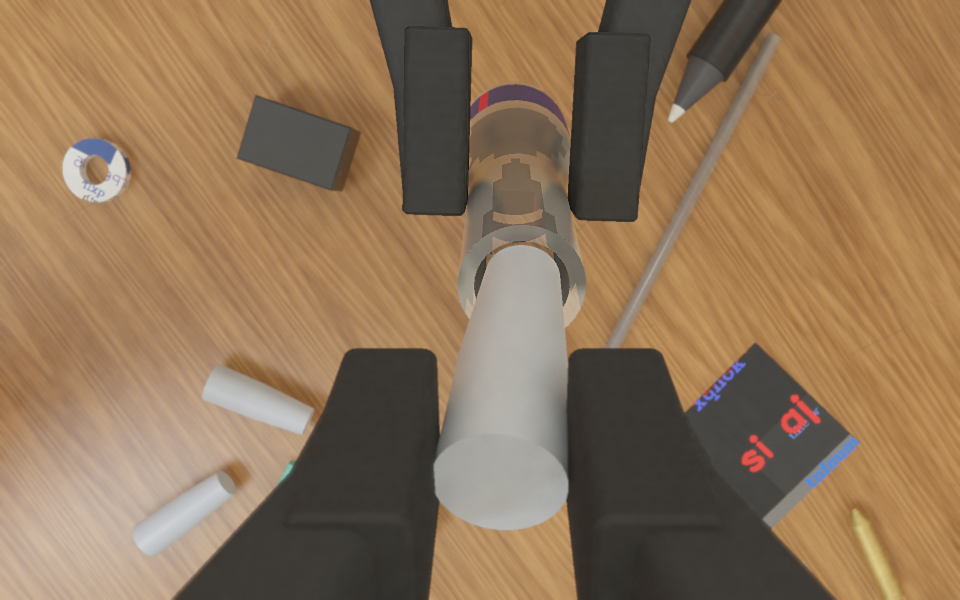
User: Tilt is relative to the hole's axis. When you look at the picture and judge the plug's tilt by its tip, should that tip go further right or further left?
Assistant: The tip should go further left.

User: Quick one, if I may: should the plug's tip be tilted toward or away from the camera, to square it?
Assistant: Away

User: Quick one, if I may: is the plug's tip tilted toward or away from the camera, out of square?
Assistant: Toward

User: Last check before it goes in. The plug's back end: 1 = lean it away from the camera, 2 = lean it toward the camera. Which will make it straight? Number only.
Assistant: 2

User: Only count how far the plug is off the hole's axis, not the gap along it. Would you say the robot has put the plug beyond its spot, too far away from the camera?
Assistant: No

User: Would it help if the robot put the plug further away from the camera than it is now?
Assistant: Yes

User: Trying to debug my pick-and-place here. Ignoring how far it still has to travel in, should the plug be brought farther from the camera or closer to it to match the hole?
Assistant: Farther
